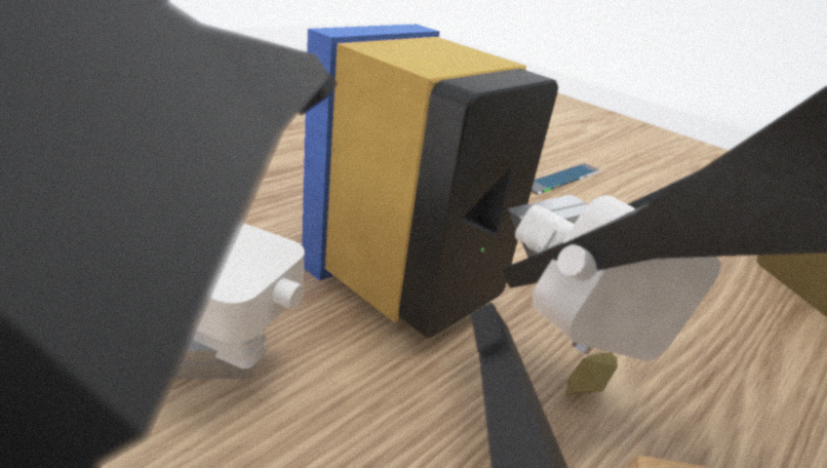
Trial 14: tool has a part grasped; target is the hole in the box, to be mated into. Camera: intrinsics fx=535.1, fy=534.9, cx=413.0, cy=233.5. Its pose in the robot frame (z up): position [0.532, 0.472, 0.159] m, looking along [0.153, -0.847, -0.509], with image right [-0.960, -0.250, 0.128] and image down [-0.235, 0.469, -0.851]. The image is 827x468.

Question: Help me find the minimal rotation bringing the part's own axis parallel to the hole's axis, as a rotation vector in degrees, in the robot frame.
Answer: [-2, -3, 17]
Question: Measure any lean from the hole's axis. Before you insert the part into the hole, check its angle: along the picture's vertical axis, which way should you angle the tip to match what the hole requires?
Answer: Down
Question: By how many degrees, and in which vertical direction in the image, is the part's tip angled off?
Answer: 5° up
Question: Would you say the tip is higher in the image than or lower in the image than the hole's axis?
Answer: higher
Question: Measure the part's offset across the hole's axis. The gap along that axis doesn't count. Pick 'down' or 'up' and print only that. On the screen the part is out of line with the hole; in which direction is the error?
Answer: up
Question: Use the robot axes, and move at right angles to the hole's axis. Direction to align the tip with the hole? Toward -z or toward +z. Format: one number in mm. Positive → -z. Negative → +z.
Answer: 2.4
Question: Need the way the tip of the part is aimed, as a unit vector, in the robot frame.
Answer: [0.68, -0.73, -0.07]
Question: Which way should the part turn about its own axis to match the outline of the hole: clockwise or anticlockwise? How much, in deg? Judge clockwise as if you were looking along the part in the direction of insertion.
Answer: 27° anticlockwise
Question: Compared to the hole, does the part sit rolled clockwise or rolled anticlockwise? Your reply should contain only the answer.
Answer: clockwise
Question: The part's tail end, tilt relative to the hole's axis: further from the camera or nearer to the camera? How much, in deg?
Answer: 17° nearer
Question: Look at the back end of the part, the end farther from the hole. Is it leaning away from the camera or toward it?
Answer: Toward it
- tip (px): (535, 221)
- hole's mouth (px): (492, 206)
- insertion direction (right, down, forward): [-0.70, -0.44, 0.56]
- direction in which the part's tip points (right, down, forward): [-0.48, -0.44, 0.76]
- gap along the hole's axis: 19.4 mm
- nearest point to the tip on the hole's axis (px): (532, 228)
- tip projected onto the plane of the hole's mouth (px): (494, 200)
